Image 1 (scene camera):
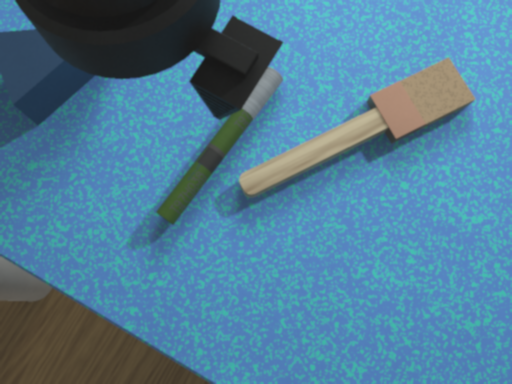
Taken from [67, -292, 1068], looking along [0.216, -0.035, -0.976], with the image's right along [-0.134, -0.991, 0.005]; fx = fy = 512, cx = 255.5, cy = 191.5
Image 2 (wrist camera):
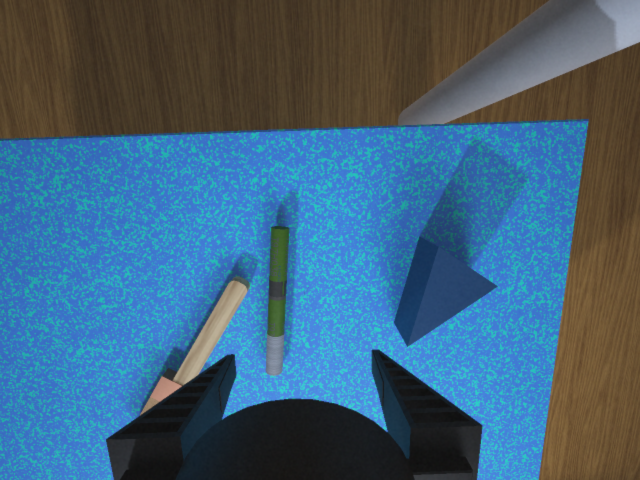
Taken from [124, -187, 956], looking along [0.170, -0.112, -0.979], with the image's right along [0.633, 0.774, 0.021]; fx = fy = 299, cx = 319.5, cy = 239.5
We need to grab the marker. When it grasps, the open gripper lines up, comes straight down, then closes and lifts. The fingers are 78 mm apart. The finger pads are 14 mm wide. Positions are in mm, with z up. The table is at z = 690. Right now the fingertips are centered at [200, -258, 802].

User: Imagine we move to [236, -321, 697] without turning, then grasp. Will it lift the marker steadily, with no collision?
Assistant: Yes

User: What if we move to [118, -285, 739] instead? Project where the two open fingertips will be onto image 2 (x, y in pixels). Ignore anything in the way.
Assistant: [154, 258] and [260, 255]

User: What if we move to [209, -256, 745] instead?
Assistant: [264, 325] and [365, 322]

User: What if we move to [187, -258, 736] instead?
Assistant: [245, 301] and [345, 298]

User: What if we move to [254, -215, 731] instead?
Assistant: [341, 327] and [435, 324]

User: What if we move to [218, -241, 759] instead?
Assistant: [285, 331] and [393, 328]

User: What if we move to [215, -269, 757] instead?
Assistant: [254, 349] and [360, 346]

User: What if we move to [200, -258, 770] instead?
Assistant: [247, 336] and [362, 332]
